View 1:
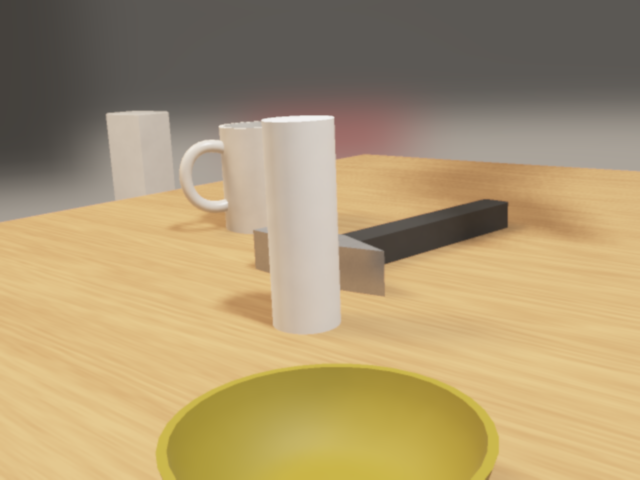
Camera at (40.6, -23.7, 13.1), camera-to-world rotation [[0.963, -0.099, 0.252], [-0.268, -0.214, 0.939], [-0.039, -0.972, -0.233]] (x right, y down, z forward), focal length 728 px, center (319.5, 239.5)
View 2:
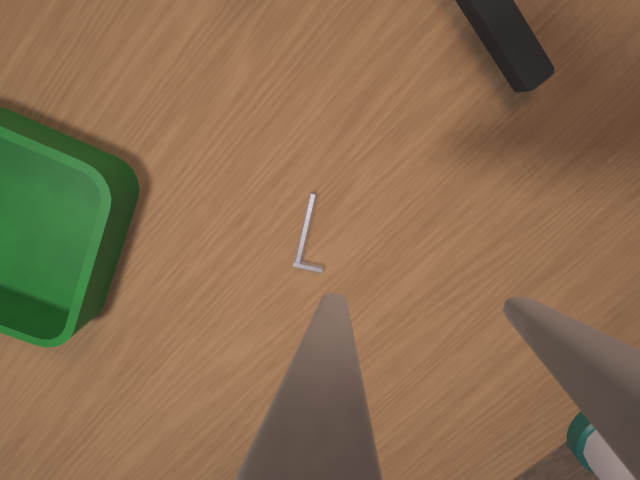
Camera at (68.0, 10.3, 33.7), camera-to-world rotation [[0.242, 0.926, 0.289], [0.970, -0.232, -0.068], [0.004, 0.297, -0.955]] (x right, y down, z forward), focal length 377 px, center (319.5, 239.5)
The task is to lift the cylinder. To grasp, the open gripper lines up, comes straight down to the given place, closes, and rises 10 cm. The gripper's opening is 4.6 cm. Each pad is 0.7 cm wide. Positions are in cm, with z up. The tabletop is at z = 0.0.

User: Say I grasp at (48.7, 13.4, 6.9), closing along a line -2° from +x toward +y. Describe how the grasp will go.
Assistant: It slips out as the fingers close.
